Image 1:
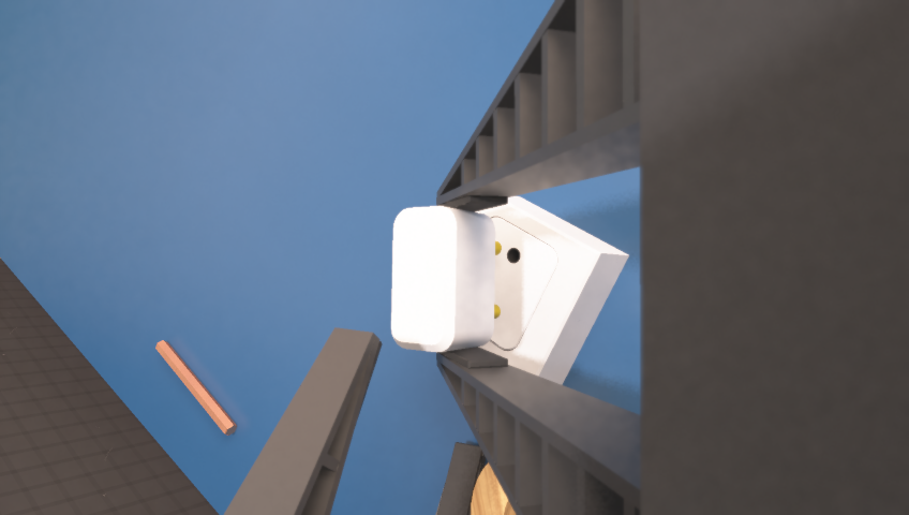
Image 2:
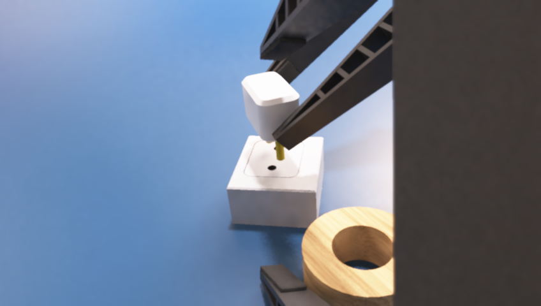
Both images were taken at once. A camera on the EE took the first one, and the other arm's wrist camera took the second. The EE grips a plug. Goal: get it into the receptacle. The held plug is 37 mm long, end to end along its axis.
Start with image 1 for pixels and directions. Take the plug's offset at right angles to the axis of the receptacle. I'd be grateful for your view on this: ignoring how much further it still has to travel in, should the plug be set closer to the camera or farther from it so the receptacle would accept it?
farther

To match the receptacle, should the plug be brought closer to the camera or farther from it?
Farther

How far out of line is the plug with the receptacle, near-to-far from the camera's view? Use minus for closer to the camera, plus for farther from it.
-0.7 mm

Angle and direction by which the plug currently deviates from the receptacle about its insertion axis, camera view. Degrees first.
28° counterclockwise

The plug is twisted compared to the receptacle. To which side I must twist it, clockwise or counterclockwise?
Clockwise

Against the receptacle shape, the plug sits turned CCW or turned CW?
CCW

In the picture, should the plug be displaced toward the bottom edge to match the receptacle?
Yes

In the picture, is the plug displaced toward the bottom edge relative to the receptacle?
No
